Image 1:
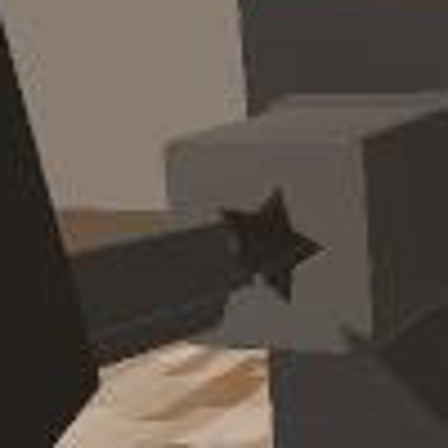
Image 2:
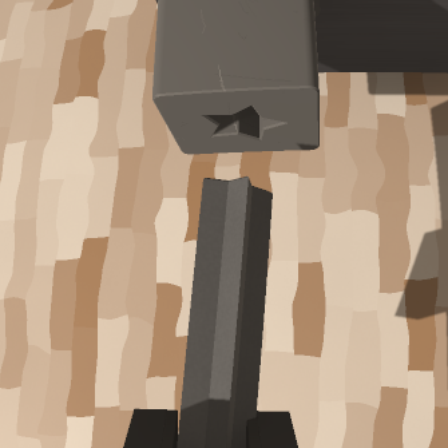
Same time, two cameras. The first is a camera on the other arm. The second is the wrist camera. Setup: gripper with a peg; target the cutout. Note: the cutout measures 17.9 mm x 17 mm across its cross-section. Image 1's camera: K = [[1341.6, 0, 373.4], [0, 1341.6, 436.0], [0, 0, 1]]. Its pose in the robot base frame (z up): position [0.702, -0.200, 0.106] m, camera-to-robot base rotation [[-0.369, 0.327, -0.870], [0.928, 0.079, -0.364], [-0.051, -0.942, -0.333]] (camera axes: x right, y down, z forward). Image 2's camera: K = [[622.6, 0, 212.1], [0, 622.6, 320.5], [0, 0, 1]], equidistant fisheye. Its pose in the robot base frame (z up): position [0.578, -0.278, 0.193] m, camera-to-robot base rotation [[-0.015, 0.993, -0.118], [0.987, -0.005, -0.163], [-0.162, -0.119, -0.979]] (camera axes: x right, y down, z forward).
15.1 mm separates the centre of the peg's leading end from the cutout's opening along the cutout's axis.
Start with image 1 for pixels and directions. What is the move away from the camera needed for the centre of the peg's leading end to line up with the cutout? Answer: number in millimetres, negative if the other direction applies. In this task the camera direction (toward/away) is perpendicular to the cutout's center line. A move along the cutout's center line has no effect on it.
-1.7
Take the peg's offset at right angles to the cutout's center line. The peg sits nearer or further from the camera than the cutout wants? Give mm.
Further, 1.7 mm.
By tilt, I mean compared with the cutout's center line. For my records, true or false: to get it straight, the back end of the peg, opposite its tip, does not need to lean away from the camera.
True
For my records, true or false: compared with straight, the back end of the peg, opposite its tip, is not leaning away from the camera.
False
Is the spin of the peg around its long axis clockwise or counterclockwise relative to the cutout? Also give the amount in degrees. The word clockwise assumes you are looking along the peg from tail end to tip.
Clockwise, 9 deg
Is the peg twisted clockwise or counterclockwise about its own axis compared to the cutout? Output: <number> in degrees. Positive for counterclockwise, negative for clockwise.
-9
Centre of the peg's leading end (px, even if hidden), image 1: (211, 269)
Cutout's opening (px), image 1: (267, 248)
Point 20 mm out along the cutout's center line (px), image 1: (205, 276)
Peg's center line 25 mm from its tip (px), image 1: (107, 299)
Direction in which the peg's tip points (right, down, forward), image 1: [0.43, -0.26, 0.86]
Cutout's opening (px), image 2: (242, 124)
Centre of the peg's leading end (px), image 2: (234, 187)
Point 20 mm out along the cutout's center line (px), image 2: (242, 208)
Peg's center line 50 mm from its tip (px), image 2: (214, 420)
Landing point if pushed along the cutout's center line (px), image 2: (235, 125)
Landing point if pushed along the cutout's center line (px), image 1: (257, 248)
